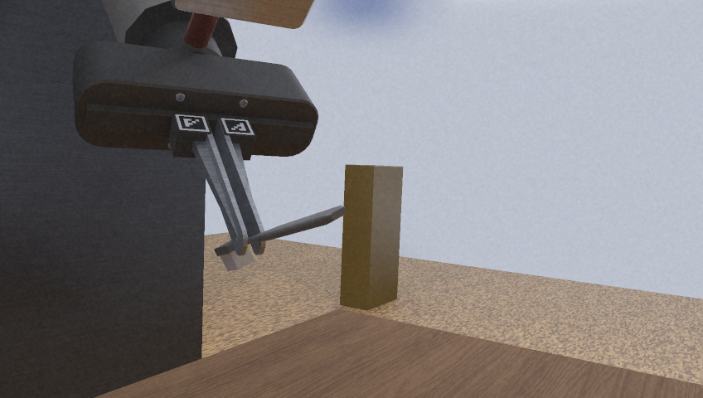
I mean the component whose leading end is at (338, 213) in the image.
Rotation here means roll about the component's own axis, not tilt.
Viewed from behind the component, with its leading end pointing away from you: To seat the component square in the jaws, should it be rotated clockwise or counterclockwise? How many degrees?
Counterclockwise, 25.9°
